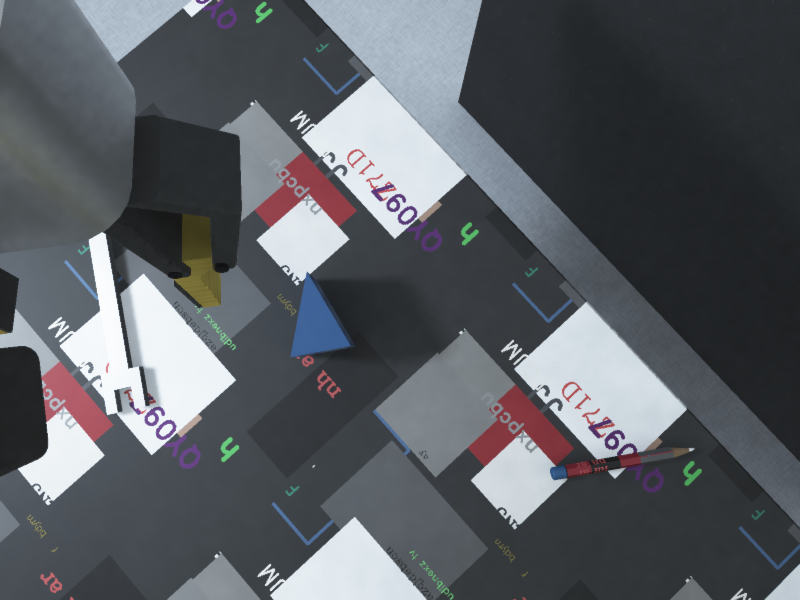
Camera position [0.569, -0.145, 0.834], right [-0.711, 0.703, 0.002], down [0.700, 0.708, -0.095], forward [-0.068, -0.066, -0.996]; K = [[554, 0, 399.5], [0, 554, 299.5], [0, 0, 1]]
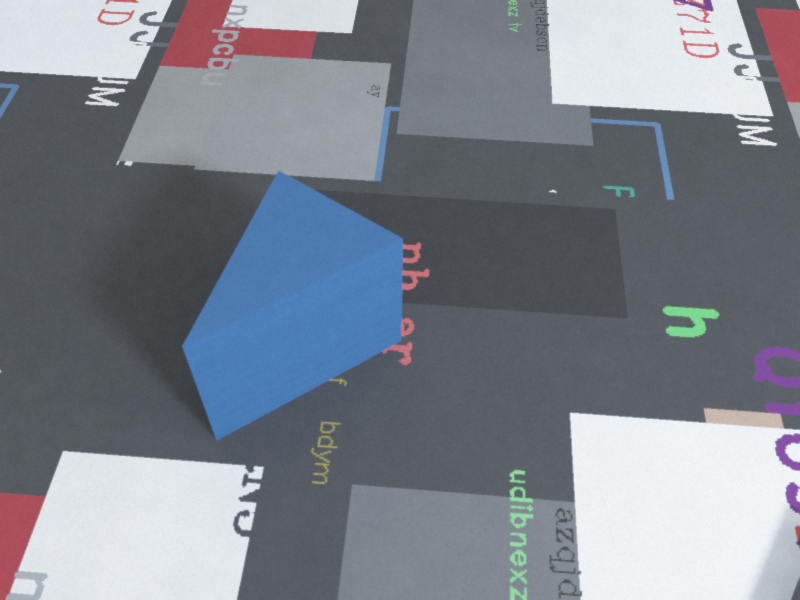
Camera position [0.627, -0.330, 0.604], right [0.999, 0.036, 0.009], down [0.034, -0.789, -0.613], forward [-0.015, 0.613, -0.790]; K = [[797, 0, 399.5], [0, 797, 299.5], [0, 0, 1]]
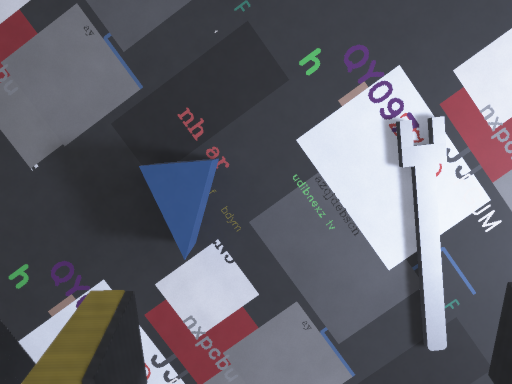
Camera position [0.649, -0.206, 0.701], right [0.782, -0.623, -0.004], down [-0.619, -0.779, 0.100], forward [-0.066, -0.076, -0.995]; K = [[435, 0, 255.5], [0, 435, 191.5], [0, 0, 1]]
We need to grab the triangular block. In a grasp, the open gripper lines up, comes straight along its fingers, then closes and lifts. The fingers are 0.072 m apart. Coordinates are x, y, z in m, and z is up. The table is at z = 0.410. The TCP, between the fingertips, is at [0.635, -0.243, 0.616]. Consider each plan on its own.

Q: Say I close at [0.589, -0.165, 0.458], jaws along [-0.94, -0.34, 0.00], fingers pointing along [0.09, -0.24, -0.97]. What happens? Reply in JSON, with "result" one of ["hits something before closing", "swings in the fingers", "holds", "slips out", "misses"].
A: {"result": "misses"}

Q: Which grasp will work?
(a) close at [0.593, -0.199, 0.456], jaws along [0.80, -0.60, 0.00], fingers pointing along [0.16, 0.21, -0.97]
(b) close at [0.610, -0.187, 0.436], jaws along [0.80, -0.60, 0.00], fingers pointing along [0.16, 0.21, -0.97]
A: (b)

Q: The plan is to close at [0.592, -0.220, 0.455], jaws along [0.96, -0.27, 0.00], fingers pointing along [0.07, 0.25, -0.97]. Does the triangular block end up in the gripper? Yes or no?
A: No

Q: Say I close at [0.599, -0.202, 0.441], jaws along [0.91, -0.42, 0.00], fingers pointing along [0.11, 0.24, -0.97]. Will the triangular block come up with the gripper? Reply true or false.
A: true

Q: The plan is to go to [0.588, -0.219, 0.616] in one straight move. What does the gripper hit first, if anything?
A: Nothing

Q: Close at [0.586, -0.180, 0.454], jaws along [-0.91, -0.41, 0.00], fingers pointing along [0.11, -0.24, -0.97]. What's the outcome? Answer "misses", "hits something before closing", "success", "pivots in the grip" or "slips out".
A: slips out

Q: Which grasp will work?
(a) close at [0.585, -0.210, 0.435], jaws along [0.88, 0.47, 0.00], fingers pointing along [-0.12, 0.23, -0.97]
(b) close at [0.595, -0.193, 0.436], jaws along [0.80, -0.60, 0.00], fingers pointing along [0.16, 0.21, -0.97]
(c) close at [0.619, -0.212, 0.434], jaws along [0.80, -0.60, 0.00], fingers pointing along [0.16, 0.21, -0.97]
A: (b)
